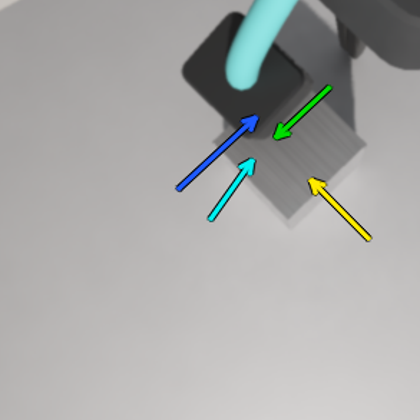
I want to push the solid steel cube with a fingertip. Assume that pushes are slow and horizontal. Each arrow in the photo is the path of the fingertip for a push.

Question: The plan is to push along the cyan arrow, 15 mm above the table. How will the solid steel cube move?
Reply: It slides, and turns clockwise by about 15° (seen from above).

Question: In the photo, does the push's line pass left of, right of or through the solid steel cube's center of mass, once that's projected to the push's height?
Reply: Left of it

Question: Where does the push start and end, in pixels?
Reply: From [210, 218] to [252, 160]
